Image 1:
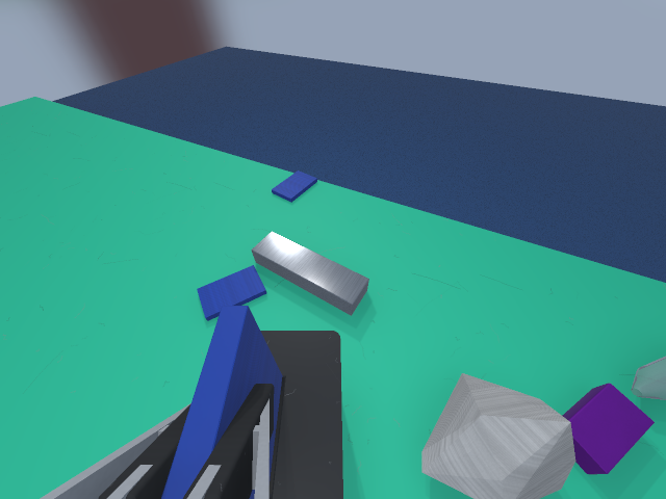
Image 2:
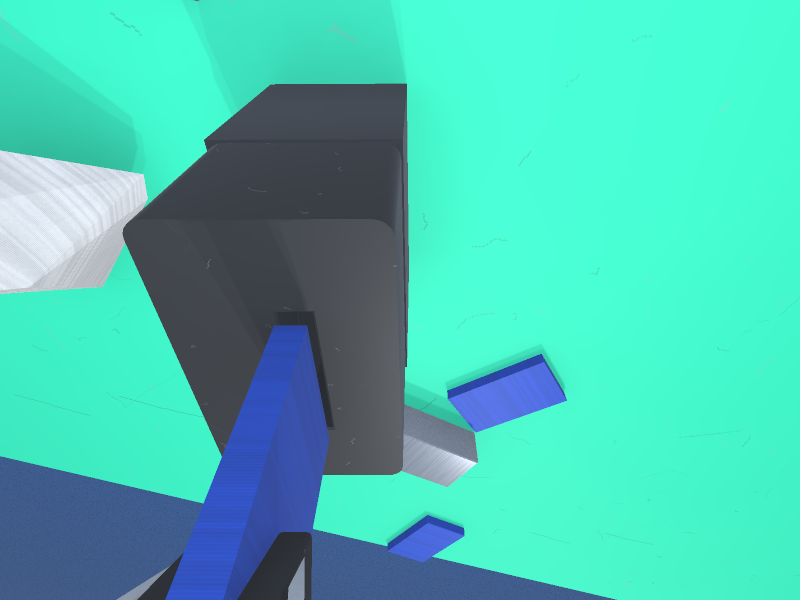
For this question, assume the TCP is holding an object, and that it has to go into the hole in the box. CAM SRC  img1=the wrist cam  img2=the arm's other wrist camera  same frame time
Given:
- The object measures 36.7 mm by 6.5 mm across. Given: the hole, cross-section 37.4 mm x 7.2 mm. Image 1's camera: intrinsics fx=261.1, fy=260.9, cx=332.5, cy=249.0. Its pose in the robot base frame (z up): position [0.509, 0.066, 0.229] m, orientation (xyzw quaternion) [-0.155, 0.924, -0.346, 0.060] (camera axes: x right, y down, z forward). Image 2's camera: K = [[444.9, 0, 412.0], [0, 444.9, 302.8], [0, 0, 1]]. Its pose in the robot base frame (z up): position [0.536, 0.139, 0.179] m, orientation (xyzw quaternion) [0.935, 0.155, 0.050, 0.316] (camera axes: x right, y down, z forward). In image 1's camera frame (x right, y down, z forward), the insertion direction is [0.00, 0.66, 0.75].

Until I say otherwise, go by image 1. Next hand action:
It's lined up and straight, so push it straight in.
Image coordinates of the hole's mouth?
(269, 429)
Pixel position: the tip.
(267, 429)
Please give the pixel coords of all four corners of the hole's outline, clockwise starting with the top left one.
(268, 376), (284, 376), (270, 497), (249, 497)
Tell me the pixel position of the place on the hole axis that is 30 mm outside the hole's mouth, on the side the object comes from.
(250, 415)
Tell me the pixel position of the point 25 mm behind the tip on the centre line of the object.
(251, 417)
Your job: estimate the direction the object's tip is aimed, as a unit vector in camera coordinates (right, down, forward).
[0.00, 0.66, 0.75]
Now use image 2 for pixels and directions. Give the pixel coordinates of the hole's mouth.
(307, 377)
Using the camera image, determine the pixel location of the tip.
(305, 388)
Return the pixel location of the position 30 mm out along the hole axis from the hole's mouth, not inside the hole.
(274, 504)
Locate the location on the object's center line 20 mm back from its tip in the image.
(283, 470)
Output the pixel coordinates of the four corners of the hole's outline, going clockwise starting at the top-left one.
(276, 313), (311, 313), (332, 428), (304, 428)
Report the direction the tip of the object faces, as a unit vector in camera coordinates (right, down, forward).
[0.01, -0.61, 0.79]
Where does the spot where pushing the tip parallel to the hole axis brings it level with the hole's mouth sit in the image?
(307, 376)
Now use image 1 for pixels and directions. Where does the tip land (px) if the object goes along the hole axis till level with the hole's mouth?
(269, 430)
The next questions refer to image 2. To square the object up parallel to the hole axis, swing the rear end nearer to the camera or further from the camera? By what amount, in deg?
0 degrees
